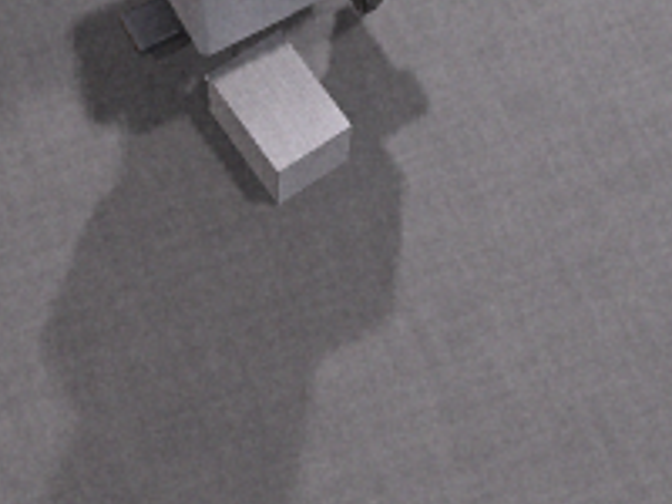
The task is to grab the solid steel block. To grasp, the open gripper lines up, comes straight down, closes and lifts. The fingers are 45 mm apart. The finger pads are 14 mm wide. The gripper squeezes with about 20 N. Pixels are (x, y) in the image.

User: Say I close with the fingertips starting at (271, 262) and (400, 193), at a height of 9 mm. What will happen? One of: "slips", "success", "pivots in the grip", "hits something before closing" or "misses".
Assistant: misses
